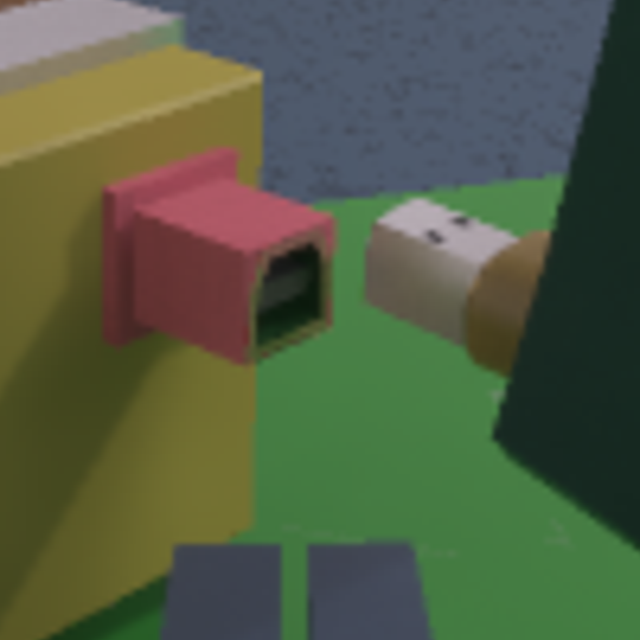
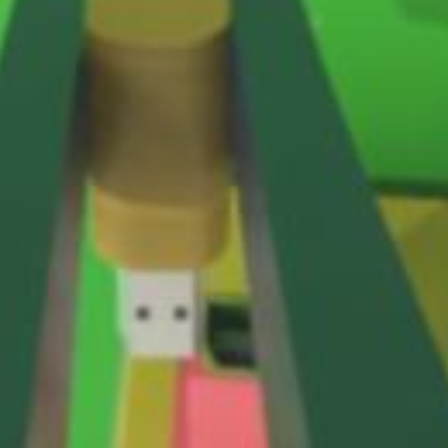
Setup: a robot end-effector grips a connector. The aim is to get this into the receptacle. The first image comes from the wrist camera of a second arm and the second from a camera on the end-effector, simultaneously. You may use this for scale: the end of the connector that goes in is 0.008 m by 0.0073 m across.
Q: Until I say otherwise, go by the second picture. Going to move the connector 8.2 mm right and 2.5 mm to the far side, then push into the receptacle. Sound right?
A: No. Swing the connector's rear end 3° to the near side, pivoting on its leading end. Turn it 5° clockwise, as seen from its rear end. Then make that move, and slide it straight in.
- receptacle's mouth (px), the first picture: (290, 291)
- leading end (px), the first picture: (392, 246)
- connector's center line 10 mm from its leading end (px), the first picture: (488, 286)
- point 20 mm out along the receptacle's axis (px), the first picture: (486, 366)
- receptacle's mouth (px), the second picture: (247, 336)
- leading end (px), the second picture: (161, 326)
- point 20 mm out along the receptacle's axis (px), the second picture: (250, 188)
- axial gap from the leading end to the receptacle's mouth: 4.1 mm
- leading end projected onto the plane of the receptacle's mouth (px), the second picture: (162, 355)
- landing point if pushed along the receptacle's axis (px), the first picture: (354, 232)
